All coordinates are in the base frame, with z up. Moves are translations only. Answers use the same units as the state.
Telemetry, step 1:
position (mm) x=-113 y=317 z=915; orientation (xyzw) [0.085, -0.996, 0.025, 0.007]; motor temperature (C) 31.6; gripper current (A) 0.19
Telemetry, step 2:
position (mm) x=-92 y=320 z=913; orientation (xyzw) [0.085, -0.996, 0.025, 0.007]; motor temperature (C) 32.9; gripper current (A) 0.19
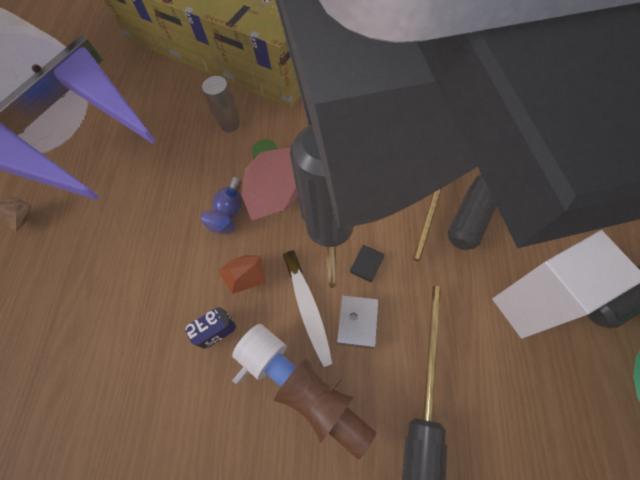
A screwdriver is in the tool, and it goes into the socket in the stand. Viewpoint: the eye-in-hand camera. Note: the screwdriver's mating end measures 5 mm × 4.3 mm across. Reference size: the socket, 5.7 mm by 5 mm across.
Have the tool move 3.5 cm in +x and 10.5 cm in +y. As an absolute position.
x=-57 y=425 z=913
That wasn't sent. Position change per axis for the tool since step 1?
x=21 y=3 z=-2
